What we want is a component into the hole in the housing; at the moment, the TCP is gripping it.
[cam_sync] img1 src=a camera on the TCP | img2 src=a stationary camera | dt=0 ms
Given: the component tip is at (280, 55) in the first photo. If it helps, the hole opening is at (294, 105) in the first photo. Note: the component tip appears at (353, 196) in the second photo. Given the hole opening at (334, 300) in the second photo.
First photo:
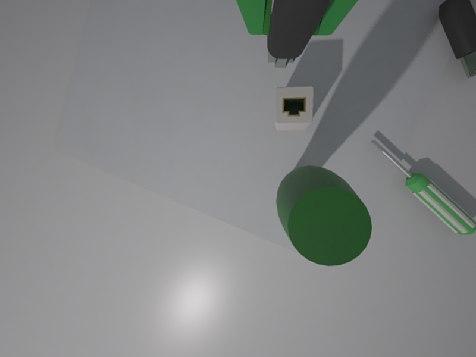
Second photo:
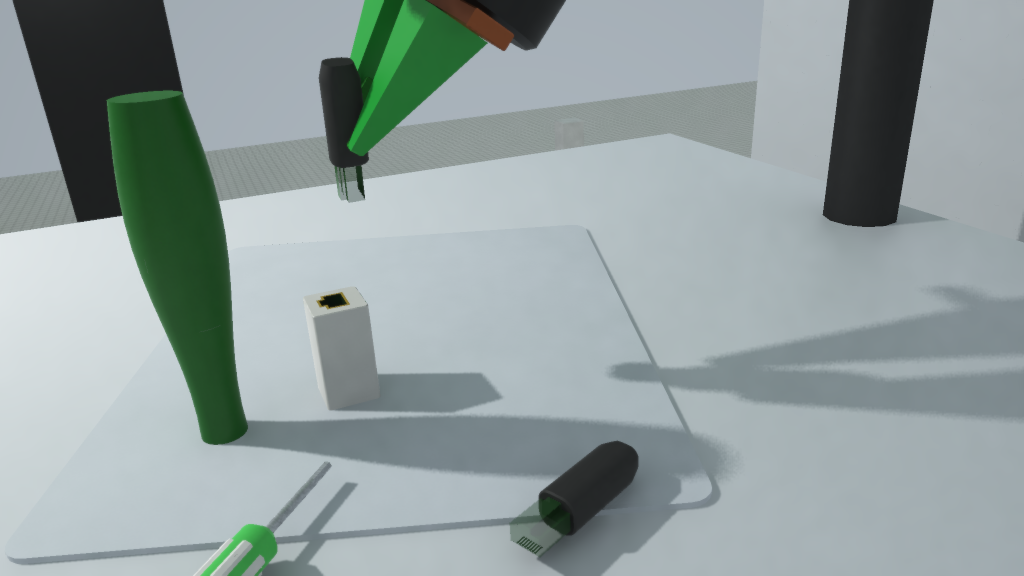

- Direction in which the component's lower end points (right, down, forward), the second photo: [0.00, 0.85, 0.53]
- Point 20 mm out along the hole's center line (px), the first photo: (295, 97)

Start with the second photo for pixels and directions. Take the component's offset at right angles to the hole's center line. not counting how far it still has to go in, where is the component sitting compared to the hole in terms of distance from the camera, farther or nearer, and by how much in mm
farther, 10.8 mm

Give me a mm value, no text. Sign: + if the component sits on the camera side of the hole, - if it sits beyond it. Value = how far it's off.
-10.8
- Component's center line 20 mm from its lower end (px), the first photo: (287, 35)
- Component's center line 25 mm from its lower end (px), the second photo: (346, 135)
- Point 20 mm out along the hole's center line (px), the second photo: (327, 253)
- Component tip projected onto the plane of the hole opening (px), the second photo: (365, 286)

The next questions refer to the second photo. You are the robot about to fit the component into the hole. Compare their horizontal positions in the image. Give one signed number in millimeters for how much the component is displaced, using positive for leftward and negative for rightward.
-13.0 mm
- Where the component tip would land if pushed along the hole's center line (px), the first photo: (280, 80)

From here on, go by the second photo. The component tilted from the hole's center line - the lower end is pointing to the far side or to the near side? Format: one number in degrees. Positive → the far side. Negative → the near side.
8

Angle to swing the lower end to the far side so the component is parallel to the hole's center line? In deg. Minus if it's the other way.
-8

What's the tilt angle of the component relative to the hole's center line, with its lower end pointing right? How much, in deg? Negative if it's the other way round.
-1

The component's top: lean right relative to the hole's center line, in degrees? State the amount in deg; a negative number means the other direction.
1

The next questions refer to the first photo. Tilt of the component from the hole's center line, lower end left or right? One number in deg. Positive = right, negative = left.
-8

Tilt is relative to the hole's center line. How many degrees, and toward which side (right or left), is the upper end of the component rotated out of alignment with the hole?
8° to the right
